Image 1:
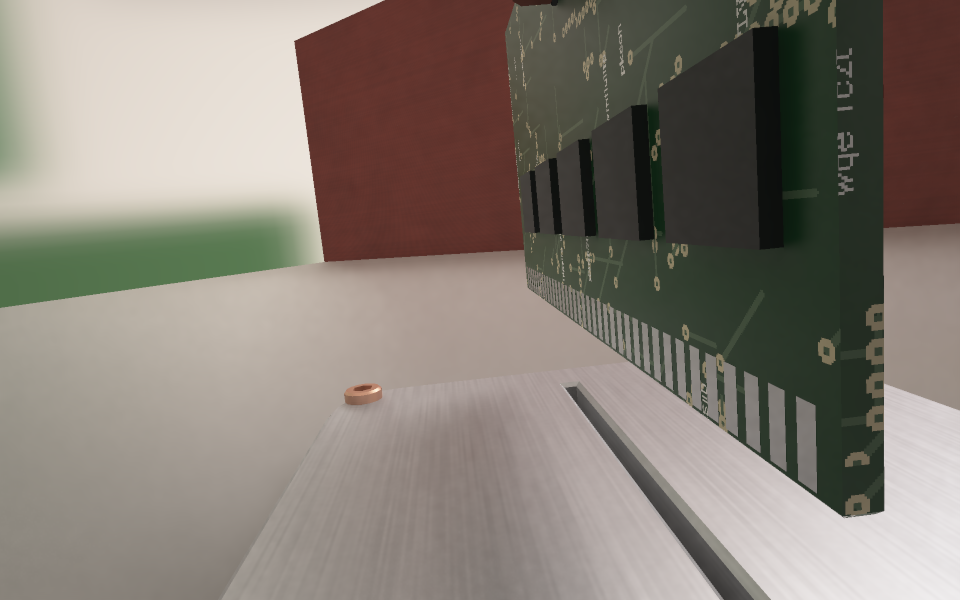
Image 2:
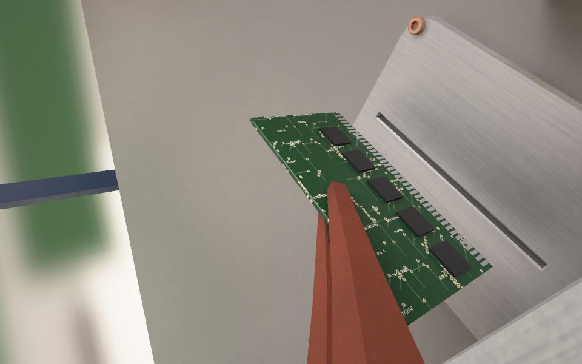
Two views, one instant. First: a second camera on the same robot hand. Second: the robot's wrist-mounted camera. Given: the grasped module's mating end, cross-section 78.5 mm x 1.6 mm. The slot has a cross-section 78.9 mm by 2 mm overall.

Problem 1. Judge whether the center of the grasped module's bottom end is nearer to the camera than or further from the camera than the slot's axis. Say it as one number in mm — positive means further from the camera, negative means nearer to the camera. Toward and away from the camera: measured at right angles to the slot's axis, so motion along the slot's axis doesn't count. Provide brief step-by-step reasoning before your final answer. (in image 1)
Image 1: leading end at (590, 328), slot at (661, 496)
Image 2: leading end at (402, 178), slot at (447, 179)
Let g be the gap along the axis, d the offset away from image 1's camera, and s the offset to the right in image 1
s ≈ -5.9 mm
In image 1 it looks 16.5 mm out along the axis: 0.89 g + 0.46 d + 0.03 s = 16.5
In image 2 it looks -5.0 mm across the axis (down is positive): -0.97 d - 0.23 s = -5.0
Solving: g = 15.4 mm, d = 6.6 mm
Answer: 6.6
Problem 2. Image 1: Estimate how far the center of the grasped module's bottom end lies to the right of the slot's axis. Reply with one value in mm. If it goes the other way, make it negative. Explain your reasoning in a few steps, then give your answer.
Leading end at (590, 328), slot at (661, 496)
Gap along the axis ≈ 15.4 mm
Pushed straight in, it lands at (600, 466)
Its miss has a component of 59.2 px to the left
Scale that way ≈ 10.08 px/mm
Offset = 59.2 / 10.08 = 5.9 mm
Answer: -5.9
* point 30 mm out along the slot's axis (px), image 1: (642, 178)
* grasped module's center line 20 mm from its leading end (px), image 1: (575, 134)
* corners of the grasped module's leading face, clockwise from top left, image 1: (529, 289), (538, 288), (850, 494), (812, 499)
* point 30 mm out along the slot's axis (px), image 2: (397, 194)
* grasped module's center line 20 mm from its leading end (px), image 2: (365, 188)
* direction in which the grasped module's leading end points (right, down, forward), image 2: [0.79, -0.16, 0.59]
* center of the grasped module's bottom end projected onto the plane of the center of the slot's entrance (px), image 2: (426, 172)
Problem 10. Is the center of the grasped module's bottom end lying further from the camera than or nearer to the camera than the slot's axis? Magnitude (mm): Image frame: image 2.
7.4 mm further
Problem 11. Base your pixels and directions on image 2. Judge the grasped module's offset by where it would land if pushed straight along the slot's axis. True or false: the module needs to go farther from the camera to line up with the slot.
False
